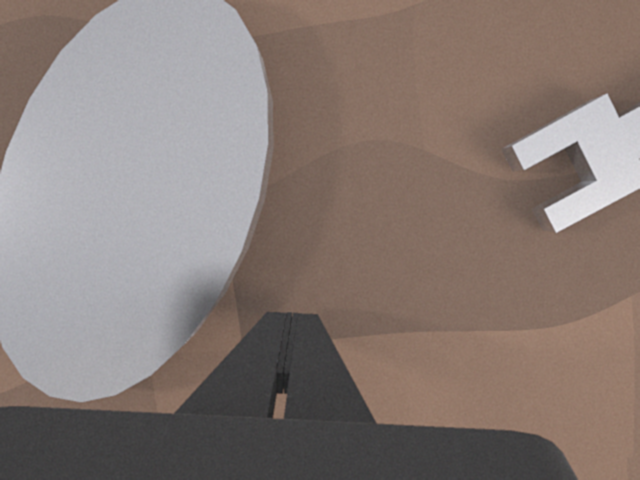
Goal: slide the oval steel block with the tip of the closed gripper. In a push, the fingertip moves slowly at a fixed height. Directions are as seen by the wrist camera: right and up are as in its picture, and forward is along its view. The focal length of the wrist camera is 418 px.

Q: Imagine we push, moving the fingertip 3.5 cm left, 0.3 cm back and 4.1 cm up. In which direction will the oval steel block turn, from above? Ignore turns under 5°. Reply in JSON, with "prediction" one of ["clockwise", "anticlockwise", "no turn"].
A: {"prediction": "anticlockwise"}
